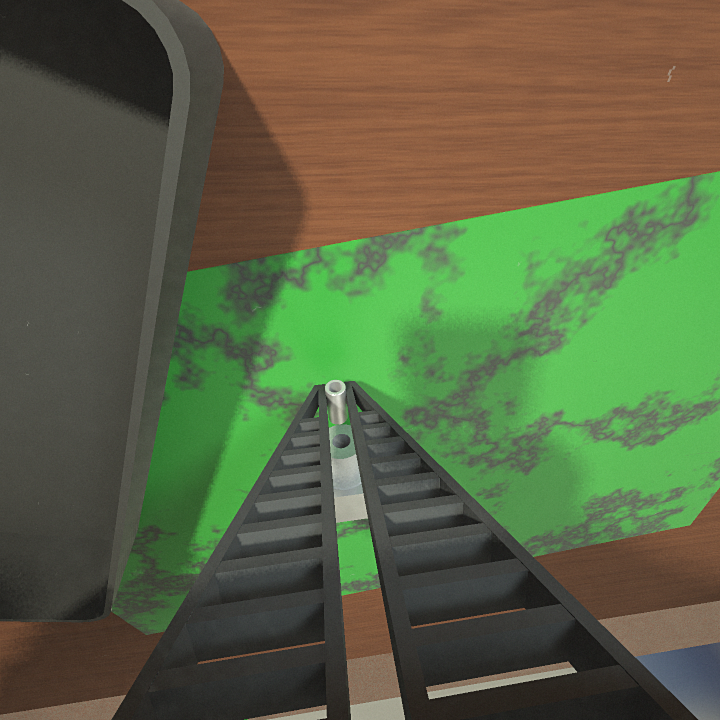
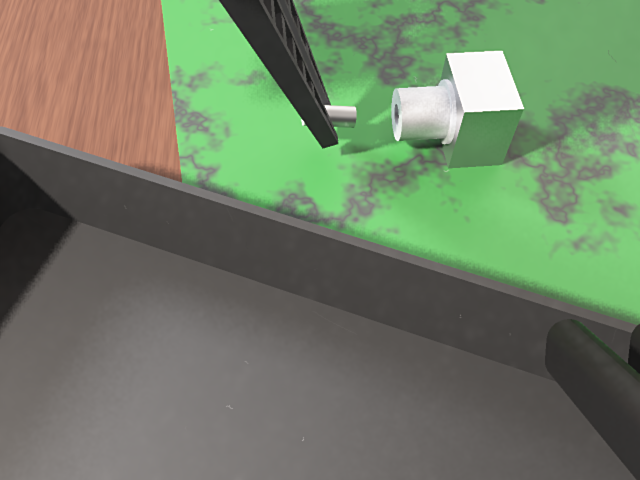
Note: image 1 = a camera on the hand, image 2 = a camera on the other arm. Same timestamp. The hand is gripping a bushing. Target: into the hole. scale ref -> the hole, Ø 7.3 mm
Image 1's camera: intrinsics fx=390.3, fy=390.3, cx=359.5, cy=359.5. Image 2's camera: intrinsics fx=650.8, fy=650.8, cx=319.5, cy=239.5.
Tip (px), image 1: (338, 416)
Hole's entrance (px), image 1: (341, 440)
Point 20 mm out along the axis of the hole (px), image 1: (337, 405)
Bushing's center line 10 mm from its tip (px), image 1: (336, 400)
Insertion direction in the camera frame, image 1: [0.03, 0.78, 0.62]
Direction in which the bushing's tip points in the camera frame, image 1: [0.02, 0.69, 0.72]
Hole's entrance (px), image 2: (396, 114)
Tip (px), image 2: (353, 117)
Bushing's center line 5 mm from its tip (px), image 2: (339, 116)
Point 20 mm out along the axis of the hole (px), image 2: (337, 118)
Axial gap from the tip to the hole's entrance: 0.0145 m
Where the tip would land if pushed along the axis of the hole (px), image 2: (396, 114)
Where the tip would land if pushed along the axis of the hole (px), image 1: (340, 442)
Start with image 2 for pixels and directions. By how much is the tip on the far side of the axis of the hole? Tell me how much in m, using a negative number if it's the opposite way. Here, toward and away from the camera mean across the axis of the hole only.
-0.0006
